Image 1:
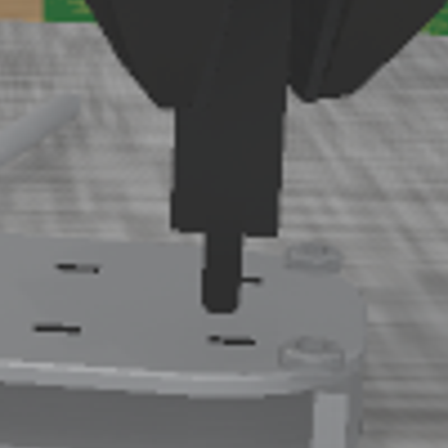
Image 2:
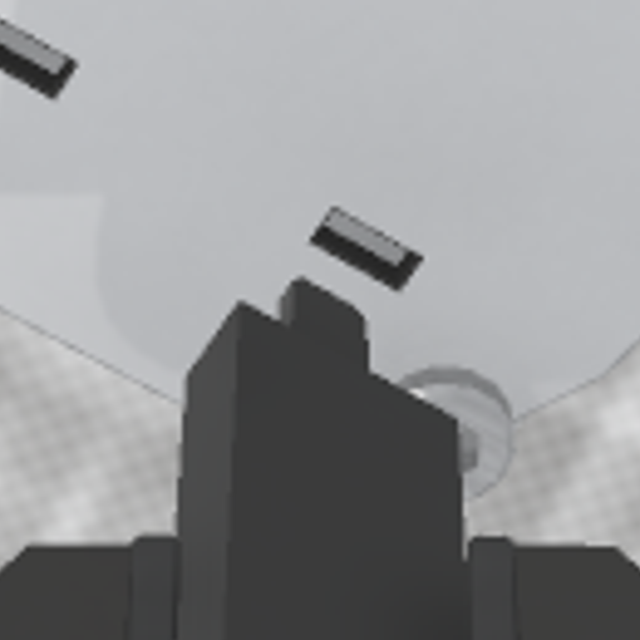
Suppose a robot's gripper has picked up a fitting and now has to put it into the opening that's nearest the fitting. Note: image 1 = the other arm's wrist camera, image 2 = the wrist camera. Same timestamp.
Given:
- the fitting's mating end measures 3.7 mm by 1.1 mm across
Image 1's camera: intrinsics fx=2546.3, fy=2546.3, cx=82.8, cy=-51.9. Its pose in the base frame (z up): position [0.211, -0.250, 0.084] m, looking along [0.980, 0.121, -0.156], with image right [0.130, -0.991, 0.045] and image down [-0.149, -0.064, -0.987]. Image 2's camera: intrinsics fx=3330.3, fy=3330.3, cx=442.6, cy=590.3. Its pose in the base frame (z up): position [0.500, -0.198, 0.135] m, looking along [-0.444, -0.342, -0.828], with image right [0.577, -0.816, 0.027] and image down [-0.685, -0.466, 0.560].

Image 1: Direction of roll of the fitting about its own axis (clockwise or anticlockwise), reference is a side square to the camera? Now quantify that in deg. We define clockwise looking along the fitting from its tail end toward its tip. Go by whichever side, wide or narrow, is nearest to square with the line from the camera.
Unclear from this view: somewhere between 46° clockwise and 8° anticlockwise. A closer look or another angle would help.

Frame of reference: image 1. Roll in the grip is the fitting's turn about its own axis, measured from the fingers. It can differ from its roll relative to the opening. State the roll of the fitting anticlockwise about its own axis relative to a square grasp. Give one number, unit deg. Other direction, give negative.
-32

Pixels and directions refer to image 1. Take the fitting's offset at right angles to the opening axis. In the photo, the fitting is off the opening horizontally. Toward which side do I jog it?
The right side

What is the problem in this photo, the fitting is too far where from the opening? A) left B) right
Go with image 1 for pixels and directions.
A

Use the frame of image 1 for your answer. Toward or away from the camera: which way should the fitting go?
Away from the camera
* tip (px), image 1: (219, 312)
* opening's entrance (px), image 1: (231, 341)
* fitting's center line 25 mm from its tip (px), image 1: (234, 53)
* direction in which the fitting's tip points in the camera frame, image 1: [-0.04, 0.99, 0.16]
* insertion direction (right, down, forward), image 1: [-0.04, 0.99, 0.16]
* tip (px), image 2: (323, 298)
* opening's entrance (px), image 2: (366, 249)
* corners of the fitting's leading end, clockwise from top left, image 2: (301, 276), (354, 305), (344, 319), (292, 290)
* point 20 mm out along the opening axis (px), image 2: (370, 503)
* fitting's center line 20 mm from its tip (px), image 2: (321, 562)
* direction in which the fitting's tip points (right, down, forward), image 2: [-0.03, -0.56, 0.83]
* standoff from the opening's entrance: 3 mm
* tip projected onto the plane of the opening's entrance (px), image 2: (323, 261)
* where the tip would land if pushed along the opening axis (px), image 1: (218, 344)

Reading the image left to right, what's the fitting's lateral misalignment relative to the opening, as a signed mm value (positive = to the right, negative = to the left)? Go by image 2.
-2 mm
